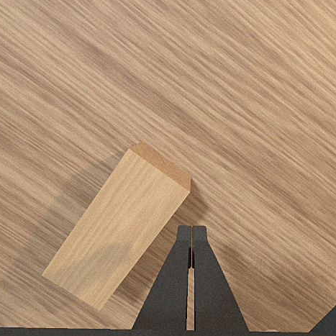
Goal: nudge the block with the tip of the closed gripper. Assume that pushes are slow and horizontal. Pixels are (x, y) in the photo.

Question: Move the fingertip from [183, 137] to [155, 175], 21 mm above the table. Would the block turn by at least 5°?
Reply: No
